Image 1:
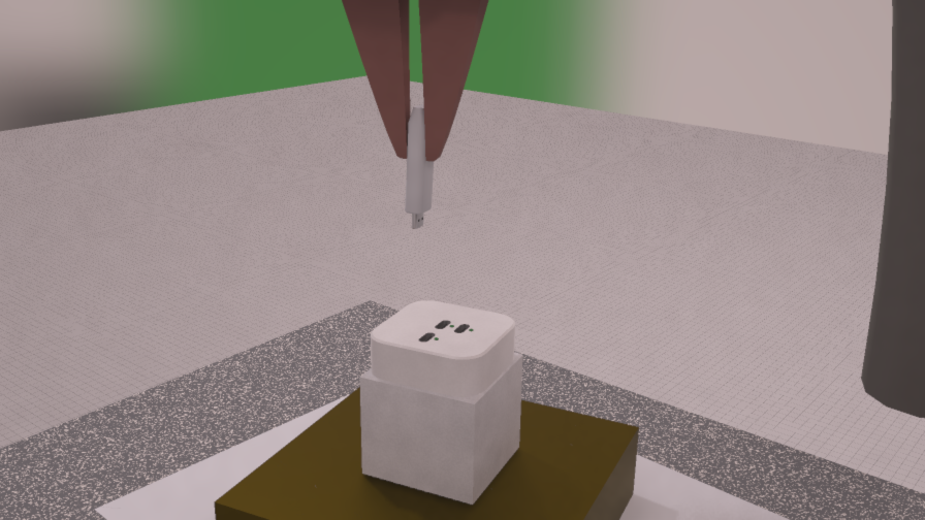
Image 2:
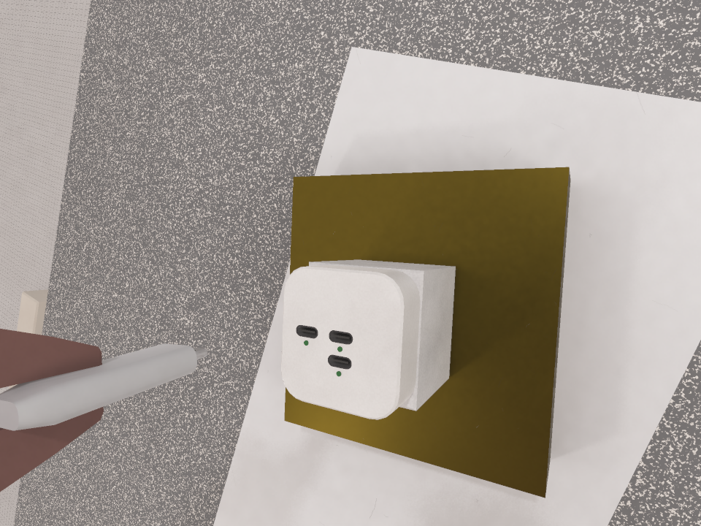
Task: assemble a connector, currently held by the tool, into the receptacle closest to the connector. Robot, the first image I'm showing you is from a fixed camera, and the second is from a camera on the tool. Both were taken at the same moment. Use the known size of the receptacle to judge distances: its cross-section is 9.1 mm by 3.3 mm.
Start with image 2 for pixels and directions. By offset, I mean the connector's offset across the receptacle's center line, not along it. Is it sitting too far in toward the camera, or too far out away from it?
Too far out away from it
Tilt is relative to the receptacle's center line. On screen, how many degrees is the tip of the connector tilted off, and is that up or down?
2°, up
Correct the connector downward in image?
Yes
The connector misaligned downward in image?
No
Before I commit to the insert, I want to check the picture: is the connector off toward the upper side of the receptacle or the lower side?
It's off toward the upper side in the picture.
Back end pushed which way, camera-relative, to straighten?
Away from the camera.
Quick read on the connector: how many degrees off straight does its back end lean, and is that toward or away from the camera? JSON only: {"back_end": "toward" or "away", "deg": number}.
{"back_end": "toward", "deg": 3}
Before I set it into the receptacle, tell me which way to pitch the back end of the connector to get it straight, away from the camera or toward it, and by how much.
Away from the camera by 3°
